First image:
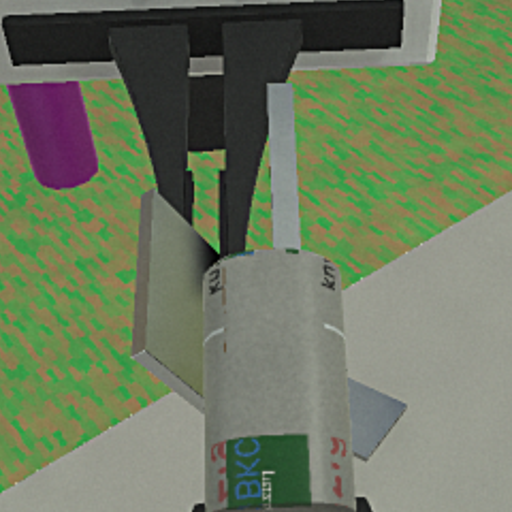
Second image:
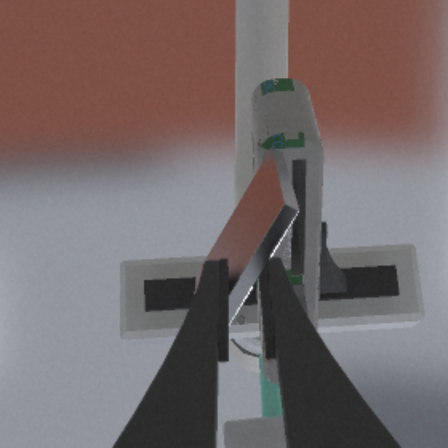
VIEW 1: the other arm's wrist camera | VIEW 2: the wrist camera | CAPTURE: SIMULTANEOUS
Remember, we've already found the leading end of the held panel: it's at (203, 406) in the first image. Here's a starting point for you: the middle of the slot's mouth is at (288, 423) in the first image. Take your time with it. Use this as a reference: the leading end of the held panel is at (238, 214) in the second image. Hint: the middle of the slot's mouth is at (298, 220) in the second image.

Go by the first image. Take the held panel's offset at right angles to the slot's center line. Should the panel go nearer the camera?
Yes
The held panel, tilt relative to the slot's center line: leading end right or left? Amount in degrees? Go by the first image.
0°
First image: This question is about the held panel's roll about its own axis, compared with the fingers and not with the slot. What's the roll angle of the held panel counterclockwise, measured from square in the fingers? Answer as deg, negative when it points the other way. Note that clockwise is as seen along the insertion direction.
-32
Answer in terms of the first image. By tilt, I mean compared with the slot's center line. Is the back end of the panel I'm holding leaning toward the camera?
No.
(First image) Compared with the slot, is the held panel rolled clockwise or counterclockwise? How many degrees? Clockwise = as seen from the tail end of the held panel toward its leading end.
Clockwise, 32°
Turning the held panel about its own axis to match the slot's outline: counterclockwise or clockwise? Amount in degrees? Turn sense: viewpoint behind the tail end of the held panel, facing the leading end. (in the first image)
Counterclockwise, 32°
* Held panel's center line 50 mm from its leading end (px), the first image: (203, 258)
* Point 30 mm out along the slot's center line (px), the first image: (283, 301)
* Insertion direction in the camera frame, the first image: [0.04, 0.94, -0.35]
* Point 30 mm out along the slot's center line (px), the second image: (309, 282)
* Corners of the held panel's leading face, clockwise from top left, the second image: (271, 146), (283, 153), (207, 279), (196, 274)
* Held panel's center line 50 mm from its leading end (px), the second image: (241, 281)
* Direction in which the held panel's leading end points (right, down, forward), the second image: [-0.04, -0.28, 0.96]
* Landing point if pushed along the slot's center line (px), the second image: (237, 199)
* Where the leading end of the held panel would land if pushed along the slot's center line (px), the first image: (204, 440)
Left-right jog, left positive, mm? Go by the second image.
-18.8 mm
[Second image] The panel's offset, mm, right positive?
-18.8 mm
